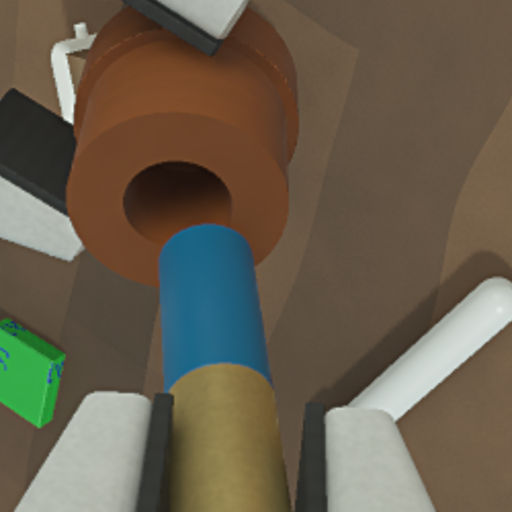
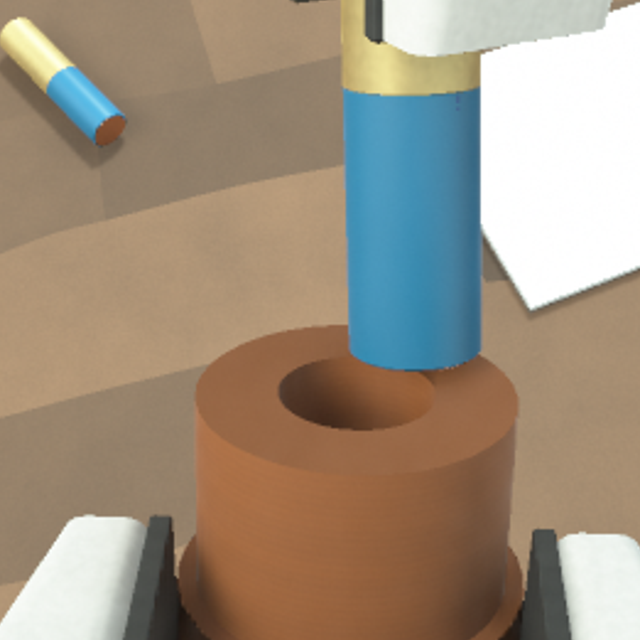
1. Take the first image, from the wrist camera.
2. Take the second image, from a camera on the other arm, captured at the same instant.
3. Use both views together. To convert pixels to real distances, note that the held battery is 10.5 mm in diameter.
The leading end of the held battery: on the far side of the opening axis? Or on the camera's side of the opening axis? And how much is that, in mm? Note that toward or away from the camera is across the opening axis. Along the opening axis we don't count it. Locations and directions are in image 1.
7 mm to the far side

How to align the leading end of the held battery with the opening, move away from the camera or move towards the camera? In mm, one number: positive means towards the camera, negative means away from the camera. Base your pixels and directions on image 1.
+7

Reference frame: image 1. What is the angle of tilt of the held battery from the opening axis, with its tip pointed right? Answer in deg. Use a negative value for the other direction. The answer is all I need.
-6

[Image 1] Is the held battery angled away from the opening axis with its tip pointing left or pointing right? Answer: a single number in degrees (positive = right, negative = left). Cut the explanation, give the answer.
-6
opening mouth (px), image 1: (177, 205)
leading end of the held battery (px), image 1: (205, 259)
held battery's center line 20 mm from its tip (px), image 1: (219, 394)
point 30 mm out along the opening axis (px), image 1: (154, 419)
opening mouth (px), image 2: (357, 391)
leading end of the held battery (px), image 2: (415, 350)
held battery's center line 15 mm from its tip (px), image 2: (413, 164)
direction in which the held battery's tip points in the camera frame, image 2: [0.02, 0.97, 0.23]
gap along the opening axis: 1 mm
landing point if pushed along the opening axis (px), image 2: (415, 358)
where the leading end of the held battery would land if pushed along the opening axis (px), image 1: (206, 255)

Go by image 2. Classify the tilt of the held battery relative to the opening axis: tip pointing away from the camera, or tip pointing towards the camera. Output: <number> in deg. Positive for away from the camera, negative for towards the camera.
-5

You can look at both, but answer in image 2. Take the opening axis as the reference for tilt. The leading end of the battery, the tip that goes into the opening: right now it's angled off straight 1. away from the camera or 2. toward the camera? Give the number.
2

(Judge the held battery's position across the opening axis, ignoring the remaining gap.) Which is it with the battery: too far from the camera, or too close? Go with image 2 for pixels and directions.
Too far from the camera, 6 mm.

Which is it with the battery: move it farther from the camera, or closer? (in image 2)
Move it closer to the camera, 6 mm.
